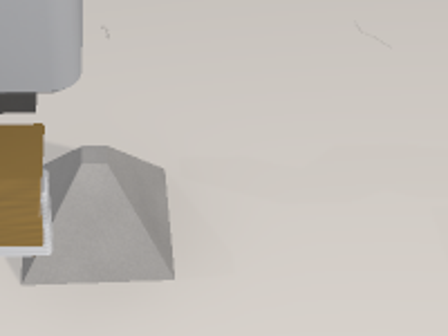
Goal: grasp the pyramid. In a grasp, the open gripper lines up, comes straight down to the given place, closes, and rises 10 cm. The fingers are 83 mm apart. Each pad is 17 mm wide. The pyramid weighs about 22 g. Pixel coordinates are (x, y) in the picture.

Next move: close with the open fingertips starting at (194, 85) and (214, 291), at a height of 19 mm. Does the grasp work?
No
